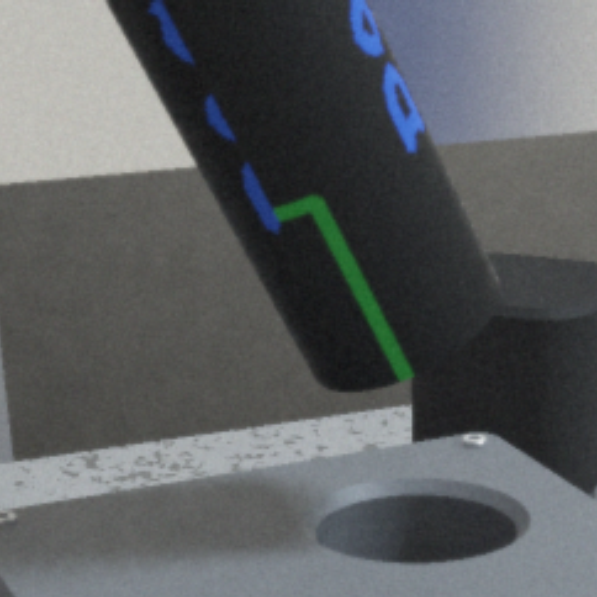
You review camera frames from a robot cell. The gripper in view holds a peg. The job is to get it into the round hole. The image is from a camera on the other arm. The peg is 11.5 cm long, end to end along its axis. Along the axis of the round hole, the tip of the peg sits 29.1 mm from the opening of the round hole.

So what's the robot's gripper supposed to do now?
Swing the peg's upper end 24 deg to the right and 12 deg further from the camera, pivoting on its tip. Shift the peg 1 mm to the right and 2 mm nearer to the camera. Then slide it straight in.

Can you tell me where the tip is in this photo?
(405,327)

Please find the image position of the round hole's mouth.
(416,518)

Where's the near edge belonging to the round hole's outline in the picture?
(417,558)

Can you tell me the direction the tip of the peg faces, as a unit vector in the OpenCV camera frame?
[0.39, 0.69, 0.60]

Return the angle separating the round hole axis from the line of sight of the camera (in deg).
68 deg

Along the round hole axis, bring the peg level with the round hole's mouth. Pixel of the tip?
(407,513)

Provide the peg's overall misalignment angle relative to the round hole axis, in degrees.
27 deg
